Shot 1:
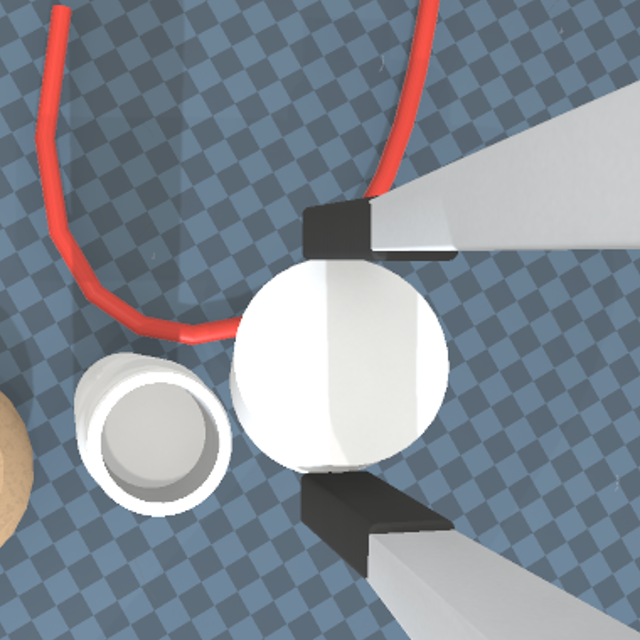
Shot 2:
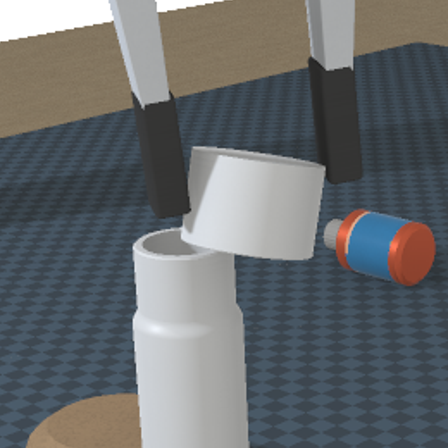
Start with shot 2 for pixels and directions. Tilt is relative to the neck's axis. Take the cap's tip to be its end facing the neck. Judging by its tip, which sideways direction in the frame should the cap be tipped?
Right

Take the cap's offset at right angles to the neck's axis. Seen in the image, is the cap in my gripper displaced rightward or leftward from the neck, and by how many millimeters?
Rightward, 17 mm

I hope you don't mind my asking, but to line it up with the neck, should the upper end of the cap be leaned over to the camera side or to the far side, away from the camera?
Camera side

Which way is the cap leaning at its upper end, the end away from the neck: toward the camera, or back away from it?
Back away from it

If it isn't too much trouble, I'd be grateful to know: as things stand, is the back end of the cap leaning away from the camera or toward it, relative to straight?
Away

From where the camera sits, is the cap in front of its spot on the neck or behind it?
in front

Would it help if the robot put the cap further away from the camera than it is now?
Yes
